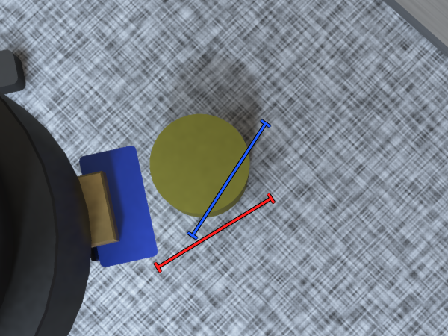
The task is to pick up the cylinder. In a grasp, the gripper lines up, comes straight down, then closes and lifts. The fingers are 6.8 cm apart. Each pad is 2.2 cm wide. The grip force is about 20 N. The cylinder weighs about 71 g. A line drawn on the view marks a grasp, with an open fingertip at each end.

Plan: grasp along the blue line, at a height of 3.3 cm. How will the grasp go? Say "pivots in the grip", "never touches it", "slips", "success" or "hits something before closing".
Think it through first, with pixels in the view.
Open fingertips: [192, 235] and [265, 123]
Way in: clear.
The fingers overlap it by 0.7 cm from their tips.
Width at the pads: 4.8 cm
Once gripped, the pads press on it about 15° from head-on.
Weight: about 71 g
Center of mass: [201, 168], 1.5 cm horizontally from the middle of where it's gripped
The pads can hold that.
Answer: success
